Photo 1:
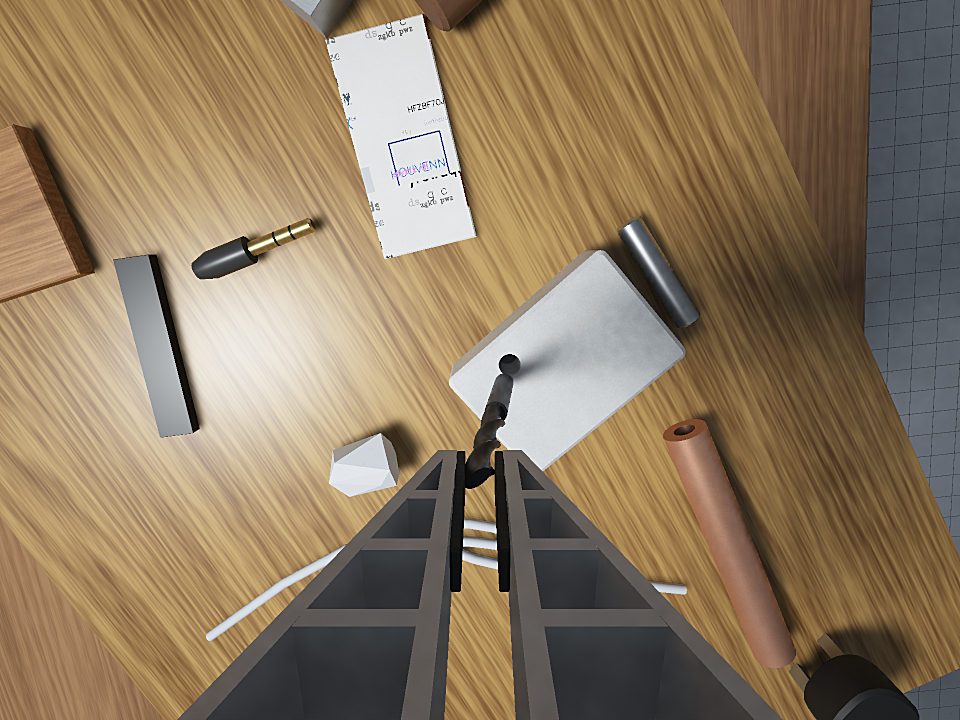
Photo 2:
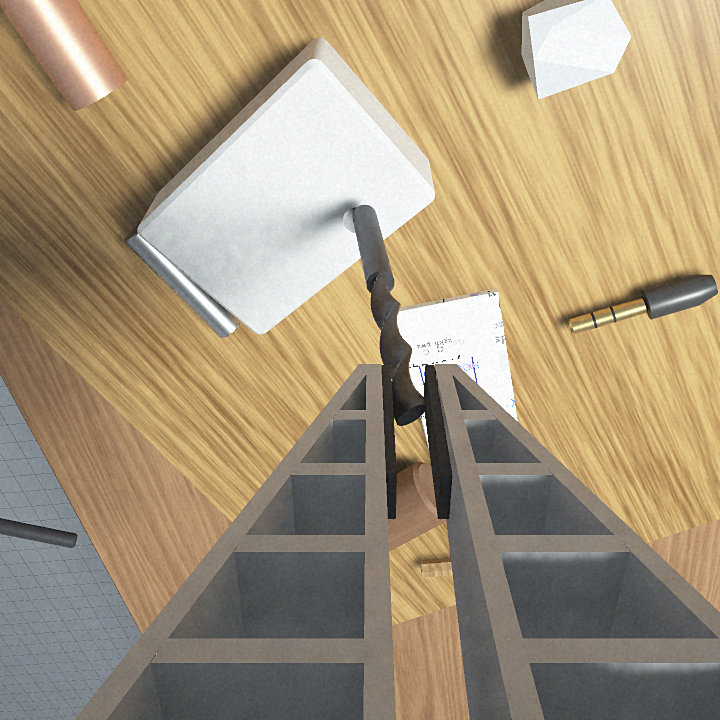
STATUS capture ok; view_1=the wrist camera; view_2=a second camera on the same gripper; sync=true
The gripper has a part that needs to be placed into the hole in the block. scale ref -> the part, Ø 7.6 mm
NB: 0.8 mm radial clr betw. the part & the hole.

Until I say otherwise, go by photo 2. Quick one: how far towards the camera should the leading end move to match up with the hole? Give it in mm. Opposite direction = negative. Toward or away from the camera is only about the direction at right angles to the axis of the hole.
-5.5
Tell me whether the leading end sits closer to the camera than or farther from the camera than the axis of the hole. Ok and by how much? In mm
Closer, 5.5 mm
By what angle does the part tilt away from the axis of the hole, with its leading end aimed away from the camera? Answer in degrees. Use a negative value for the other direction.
0
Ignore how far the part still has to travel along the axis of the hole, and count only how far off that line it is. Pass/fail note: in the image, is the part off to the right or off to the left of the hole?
Off to the right
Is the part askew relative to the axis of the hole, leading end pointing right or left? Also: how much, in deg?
Left, 6°
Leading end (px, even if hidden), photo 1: [504, 382]
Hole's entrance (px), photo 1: [509, 364]
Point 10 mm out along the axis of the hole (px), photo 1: [511, 370]
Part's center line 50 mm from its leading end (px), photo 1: [493, 420]
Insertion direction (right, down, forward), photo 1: [0.00, -0.20, 0.98]
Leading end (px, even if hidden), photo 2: [364, 214]
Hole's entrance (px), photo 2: [356, 220]
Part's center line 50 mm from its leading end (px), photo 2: [384, 300]
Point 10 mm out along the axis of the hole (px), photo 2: [356, 234]
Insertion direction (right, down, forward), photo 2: [0.00, -0.60, 0.80]
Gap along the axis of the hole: 7.5 mm
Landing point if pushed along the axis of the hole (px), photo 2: [364, 204]
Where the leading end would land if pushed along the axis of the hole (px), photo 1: [503, 377]
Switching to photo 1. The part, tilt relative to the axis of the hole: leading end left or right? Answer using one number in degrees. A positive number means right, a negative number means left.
+6
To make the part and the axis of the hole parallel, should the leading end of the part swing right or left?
Left
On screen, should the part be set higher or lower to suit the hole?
higher
